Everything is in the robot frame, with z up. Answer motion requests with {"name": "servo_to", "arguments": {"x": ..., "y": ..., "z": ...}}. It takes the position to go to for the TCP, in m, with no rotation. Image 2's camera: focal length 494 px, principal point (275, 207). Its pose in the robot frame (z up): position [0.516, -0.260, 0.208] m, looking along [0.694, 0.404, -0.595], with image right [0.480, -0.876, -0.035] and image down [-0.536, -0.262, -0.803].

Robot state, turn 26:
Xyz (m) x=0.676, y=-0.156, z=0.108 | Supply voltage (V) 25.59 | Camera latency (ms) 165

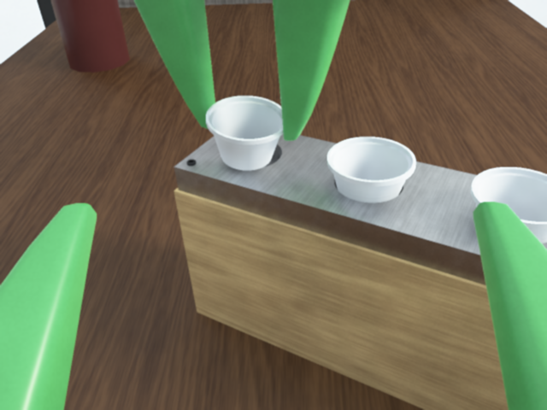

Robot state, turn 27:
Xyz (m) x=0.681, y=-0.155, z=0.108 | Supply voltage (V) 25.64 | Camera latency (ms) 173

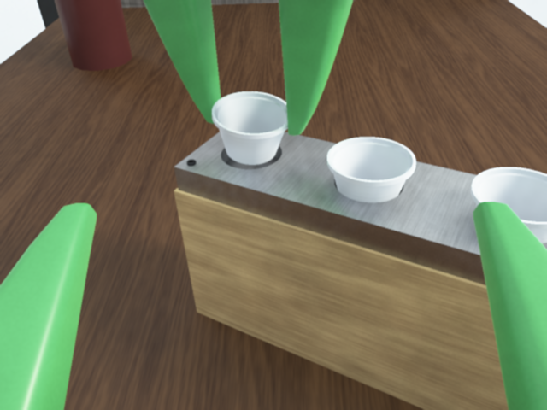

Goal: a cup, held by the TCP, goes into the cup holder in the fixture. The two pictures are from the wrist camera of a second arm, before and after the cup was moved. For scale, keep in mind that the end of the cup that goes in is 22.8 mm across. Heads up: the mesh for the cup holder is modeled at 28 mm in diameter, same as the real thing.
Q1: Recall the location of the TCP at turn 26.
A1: x=0.676, y=-0.156, z=0.108
